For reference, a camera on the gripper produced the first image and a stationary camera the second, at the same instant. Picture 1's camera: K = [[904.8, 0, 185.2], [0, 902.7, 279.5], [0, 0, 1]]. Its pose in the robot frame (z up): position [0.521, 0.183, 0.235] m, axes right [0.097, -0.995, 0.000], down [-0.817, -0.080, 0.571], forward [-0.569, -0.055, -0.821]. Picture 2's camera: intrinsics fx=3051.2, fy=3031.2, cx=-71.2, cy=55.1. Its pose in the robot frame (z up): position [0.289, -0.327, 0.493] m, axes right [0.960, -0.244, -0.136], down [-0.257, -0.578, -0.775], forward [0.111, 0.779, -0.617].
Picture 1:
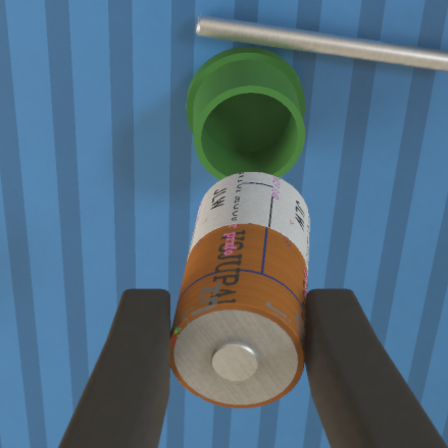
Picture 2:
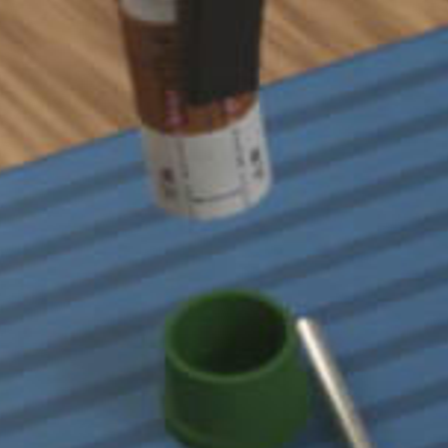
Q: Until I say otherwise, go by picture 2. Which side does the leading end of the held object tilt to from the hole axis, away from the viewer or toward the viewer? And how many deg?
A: Toward, 6.7°
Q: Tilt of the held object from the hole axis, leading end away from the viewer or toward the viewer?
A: Toward
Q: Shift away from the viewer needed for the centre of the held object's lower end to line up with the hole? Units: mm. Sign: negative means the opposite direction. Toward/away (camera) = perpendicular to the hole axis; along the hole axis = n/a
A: -2
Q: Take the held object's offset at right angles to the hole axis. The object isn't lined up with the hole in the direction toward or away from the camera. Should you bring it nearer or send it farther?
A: Nearer
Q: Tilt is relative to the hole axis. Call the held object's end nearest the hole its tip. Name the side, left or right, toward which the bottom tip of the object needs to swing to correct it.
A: left
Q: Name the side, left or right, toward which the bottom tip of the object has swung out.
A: right
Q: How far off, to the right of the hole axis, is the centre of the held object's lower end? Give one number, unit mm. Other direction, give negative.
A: 0
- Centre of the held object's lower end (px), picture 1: x=253, y=220
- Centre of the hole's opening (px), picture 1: x=249, y=138
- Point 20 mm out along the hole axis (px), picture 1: x=254, y=172
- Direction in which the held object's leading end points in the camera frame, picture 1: [0.13, -0.58, 0.81]
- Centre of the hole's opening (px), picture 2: x=229, y=334
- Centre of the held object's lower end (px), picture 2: x=211, y=185
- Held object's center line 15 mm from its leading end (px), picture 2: x=201, y=129
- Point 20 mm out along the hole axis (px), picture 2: x=222, y=270
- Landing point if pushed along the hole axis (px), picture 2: x=226, y=329
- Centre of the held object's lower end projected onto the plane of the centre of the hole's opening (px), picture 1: x=243, y=137
